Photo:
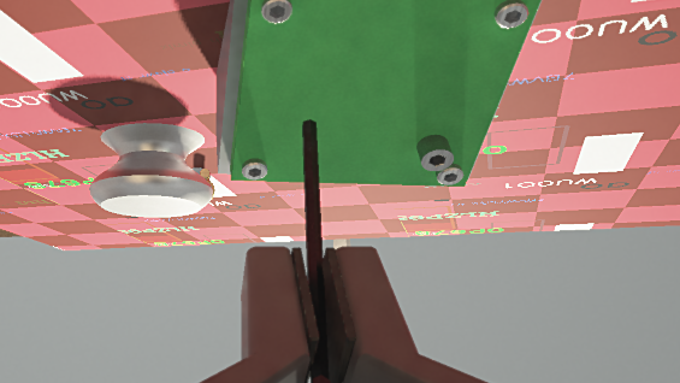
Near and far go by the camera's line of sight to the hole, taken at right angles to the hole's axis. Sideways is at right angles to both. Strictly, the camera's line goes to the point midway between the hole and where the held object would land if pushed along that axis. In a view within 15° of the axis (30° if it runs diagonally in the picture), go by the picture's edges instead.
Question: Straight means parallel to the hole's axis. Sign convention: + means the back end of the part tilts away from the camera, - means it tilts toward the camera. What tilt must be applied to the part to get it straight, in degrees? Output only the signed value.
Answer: -4
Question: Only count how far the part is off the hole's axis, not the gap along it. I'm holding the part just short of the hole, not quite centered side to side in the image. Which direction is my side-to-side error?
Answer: Leftward.
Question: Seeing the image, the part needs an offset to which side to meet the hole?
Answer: The right
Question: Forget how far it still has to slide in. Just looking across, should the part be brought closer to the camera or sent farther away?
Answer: farther away
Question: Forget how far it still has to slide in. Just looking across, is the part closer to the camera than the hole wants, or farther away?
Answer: closer
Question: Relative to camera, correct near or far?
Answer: Far
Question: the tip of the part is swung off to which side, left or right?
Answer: right
